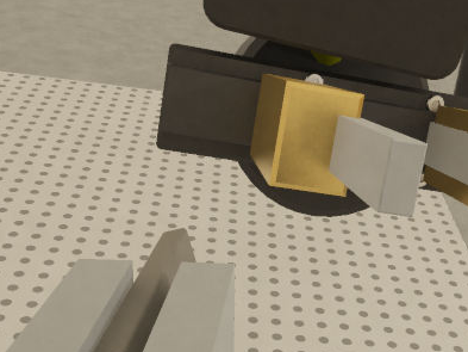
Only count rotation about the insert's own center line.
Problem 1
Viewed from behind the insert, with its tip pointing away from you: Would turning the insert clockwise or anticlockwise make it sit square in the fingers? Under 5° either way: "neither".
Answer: Clockwise
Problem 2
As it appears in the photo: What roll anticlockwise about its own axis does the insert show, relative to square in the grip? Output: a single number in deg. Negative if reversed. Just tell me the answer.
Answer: 15.2
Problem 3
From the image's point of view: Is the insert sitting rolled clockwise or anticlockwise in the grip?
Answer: Anticlockwise
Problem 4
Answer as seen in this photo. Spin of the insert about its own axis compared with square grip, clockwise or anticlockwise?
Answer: Anticlockwise
